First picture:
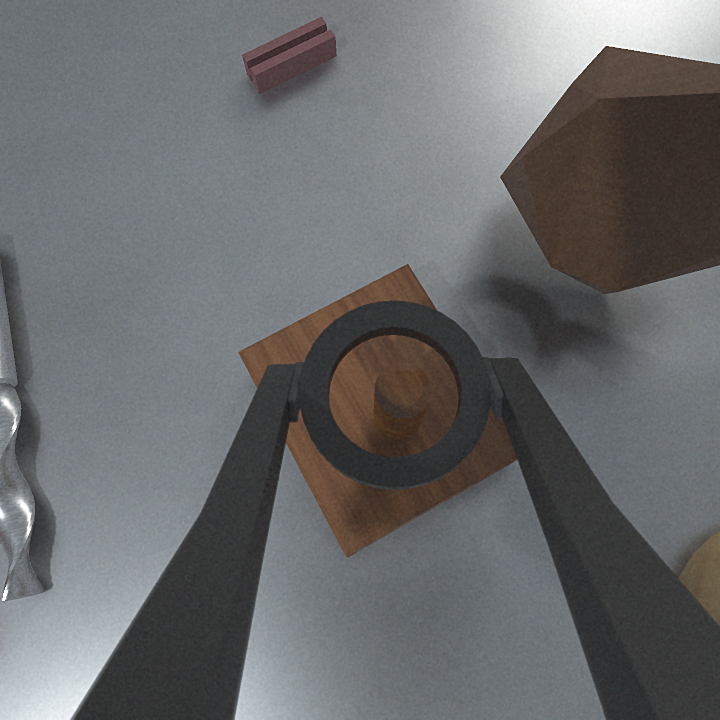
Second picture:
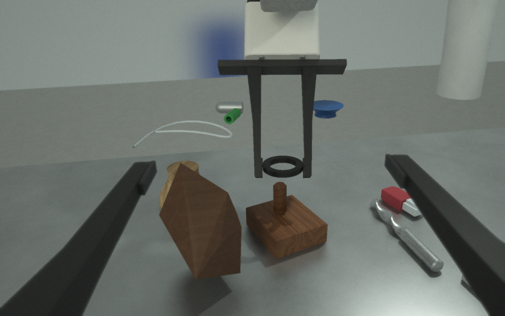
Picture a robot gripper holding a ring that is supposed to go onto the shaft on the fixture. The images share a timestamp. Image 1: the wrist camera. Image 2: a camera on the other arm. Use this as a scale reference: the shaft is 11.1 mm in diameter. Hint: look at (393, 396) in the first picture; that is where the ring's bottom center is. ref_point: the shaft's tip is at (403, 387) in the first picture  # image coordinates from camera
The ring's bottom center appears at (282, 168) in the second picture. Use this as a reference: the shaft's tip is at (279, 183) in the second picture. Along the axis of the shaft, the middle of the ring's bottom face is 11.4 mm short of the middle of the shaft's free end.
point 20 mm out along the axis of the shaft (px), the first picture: (409, 357)
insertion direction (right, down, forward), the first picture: [0.01, 0.28, 0.96]
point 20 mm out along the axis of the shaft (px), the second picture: (279, 161)
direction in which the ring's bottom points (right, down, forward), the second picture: [0.03, 0.91, 0.41]
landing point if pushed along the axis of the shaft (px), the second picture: (282, 181)
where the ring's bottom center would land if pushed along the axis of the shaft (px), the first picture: (391, 410)
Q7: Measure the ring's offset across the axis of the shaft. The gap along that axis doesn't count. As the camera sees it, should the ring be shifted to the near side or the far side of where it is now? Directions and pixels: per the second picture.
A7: the near side
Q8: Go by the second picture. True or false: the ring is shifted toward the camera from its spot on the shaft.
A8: False
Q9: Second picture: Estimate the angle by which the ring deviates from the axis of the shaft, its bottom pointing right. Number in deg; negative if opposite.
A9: 0
